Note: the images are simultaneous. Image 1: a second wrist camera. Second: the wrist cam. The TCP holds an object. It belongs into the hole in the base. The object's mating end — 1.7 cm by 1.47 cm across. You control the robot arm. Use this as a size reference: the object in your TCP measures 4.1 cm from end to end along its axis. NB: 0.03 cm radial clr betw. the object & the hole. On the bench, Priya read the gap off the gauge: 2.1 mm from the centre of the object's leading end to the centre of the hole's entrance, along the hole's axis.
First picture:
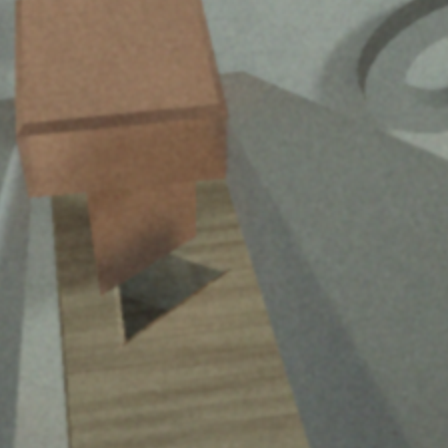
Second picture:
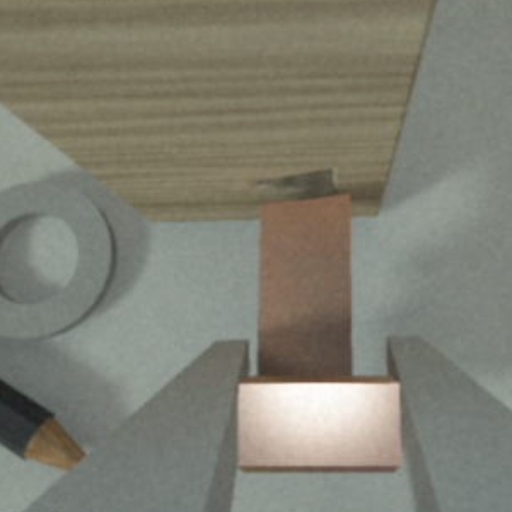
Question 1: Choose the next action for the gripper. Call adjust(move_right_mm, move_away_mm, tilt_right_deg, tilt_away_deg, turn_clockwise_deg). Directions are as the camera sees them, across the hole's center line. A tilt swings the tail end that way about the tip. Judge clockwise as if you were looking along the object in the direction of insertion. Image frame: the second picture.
adjust(-2.8, -4.9, 1, 0, -1)
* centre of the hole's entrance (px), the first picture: [153, 278]
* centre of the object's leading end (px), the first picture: [129, 244]
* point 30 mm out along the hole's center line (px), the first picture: [140, 147]
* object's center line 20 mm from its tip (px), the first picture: [122, 159]
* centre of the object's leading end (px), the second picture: [318, 203]
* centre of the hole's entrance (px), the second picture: [301, 184]
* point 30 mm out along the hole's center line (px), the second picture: [304, 376]
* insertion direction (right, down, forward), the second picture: [-0.02, -0.96, 0.27]
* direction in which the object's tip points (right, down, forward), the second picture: [0.00, -0.96, 0.28]
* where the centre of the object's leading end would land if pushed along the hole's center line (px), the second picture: [318, 190]
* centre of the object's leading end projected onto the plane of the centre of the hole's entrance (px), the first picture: [130, 252]
